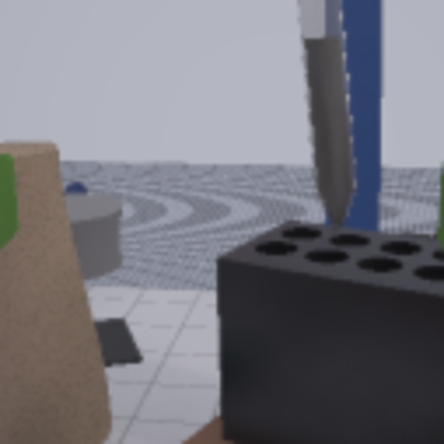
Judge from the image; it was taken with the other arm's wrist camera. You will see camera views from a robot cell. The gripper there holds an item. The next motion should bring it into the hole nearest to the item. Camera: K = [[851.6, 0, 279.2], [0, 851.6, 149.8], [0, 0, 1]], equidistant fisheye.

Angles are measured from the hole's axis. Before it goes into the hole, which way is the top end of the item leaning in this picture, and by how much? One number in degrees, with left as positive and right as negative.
5°
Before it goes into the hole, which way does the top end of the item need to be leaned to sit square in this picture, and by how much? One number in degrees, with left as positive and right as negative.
-5°
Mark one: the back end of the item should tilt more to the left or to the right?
right
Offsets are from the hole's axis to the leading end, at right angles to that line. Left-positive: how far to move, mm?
3.4 mm
